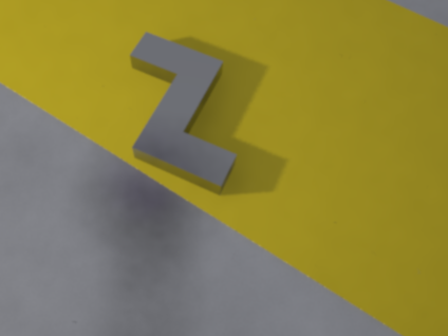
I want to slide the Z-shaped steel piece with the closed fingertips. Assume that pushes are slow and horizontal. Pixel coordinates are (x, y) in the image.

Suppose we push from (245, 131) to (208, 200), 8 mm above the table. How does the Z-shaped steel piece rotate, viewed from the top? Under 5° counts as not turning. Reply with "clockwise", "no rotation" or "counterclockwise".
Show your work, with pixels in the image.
In the image, it goes mostly down.
The center of mass is at (180, 107).
The push's line passes right of the center of mass.
Pushing down, right of the center of mass, turns it clockwise.
Answer: clockwise
